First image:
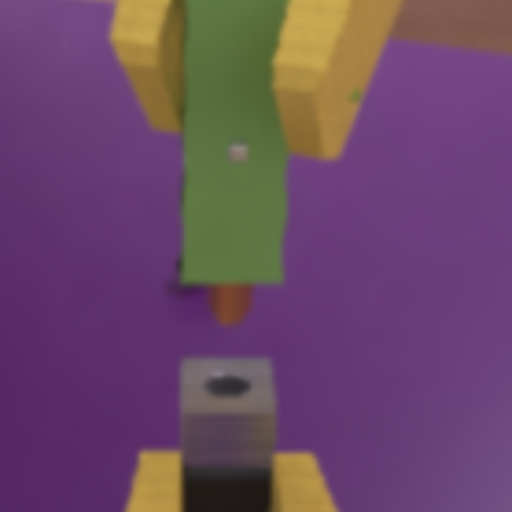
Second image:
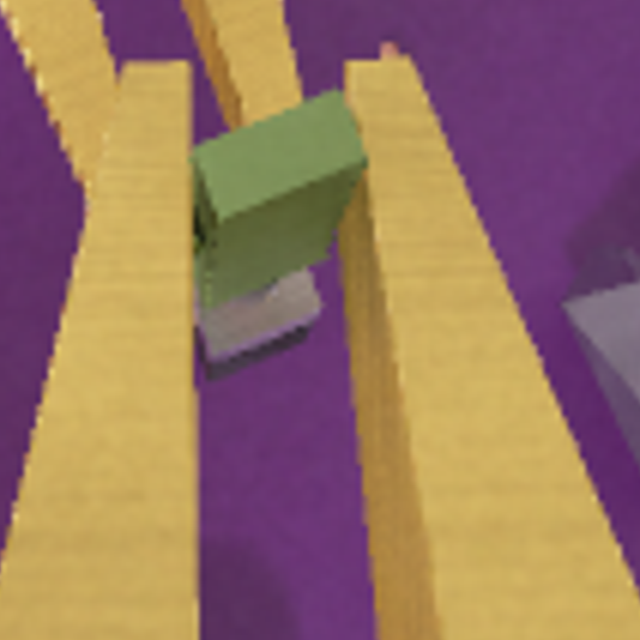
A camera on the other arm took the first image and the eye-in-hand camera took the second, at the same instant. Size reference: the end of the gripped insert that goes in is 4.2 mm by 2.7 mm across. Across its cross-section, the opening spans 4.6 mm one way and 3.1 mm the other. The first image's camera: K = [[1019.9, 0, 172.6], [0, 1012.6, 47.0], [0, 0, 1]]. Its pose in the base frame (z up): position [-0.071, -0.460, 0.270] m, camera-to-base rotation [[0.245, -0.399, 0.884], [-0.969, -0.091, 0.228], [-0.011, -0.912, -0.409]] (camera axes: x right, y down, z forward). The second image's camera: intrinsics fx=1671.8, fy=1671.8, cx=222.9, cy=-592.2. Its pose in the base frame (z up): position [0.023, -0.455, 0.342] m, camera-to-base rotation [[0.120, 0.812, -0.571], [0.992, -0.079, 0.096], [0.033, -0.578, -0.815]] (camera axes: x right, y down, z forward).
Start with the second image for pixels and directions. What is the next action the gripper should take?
It's lined up and straight, so guide it straight in.

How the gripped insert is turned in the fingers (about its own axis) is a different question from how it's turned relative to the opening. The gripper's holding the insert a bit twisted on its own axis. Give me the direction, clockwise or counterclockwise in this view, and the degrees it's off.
Counterclockwise, 20°

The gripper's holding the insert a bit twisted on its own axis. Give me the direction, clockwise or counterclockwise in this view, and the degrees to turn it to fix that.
Clockwise, 20°
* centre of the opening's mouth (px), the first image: (227,385)
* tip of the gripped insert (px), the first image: (229,320)
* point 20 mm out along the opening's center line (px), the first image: (233,211)
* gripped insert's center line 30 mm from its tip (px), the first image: (239,28)
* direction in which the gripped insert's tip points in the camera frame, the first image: [0.00, 0.91, 0.41]
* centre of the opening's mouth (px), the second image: (249,279)
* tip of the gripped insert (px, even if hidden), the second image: (254,266)
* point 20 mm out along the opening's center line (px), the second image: (260,235)
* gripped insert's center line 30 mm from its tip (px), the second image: (272,186)
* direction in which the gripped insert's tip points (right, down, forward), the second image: [-0.02, 0.57, 0.82]
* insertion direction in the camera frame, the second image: [-0.02, 0.57, 0.82]
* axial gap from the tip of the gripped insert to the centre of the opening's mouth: 8 mm
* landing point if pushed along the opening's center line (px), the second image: (250,281)
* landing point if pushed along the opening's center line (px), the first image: (227,384)
